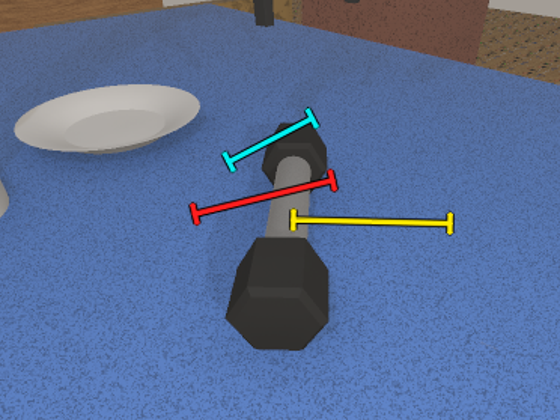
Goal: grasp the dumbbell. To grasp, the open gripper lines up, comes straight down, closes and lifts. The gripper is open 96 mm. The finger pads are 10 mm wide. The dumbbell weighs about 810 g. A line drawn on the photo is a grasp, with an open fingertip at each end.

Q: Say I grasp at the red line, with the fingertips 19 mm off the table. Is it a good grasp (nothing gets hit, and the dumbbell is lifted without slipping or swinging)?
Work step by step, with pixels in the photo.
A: Open fingertips: (194, 213) and (332, 180)
Way in: clear.
The fingers overlap it by 14 mm from their tips.
Width at the pads: 28 mm
Once gripped, the pads press on it about 20° from head-on.
Weight: about 810 g
Center of mass: (289, 210), 27 mm horizontally from the middle of where it's gripped
That's more twist than the pads can resist.
Answer: No.
